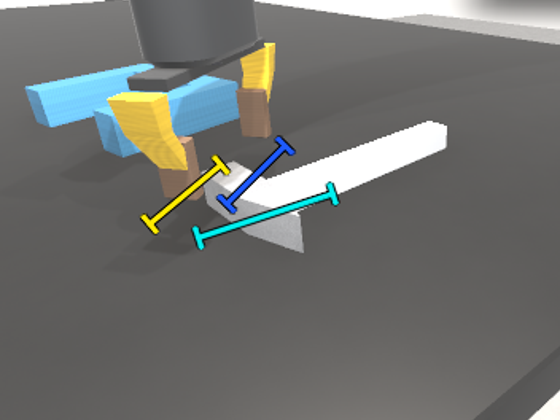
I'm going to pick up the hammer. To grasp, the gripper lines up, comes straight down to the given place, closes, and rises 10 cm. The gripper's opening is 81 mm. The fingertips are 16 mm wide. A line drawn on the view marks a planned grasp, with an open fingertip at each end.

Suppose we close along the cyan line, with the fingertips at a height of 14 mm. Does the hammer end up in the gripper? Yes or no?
Yes
